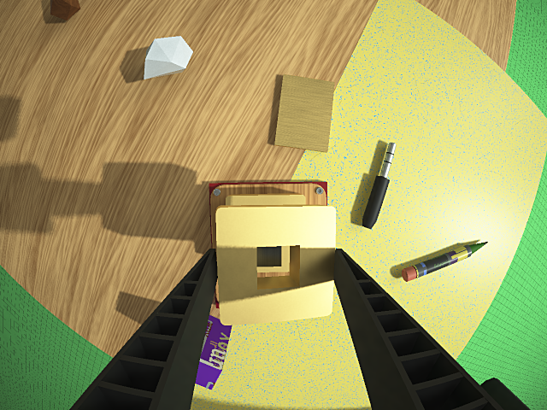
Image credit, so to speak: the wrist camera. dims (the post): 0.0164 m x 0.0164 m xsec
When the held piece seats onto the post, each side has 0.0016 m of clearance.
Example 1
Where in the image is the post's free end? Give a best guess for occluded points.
(266,252)
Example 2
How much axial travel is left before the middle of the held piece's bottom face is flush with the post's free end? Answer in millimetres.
6.3 mm
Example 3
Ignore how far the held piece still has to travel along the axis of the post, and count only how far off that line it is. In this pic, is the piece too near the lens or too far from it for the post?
Too far
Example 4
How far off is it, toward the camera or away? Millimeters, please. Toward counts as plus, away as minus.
-1.6 mm
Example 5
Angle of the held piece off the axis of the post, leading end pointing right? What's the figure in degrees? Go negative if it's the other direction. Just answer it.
-10
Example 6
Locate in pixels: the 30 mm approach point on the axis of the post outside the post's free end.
(265,270)
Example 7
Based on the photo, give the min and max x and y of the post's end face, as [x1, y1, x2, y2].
[250, 236, 281, 267]
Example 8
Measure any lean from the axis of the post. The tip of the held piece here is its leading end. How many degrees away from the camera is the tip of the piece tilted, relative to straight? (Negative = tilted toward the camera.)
3°
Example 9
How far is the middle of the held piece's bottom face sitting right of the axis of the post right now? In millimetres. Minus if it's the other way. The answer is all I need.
2.5
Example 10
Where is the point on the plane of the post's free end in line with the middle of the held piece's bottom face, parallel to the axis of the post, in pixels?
(270,254)
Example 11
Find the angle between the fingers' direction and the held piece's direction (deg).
20
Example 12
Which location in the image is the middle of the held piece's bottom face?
(270,258)
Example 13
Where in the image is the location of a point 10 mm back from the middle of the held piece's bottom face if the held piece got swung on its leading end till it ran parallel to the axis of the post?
(271,264)
